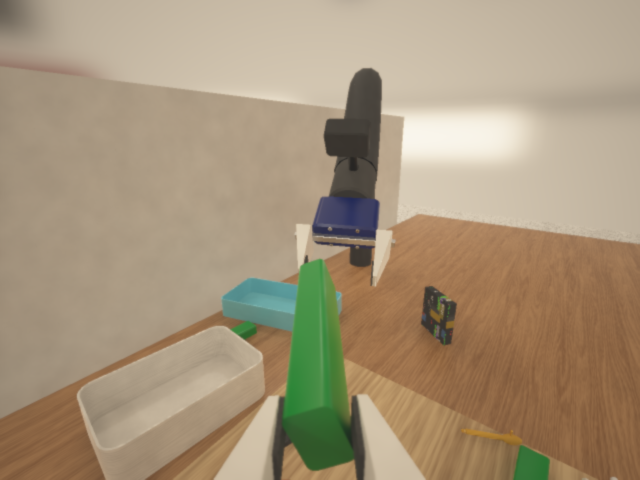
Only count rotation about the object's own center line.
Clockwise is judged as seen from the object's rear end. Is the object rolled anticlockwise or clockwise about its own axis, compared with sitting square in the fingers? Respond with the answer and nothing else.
anticlockwise
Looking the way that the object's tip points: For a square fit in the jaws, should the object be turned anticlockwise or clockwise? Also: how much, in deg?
21° clockwise
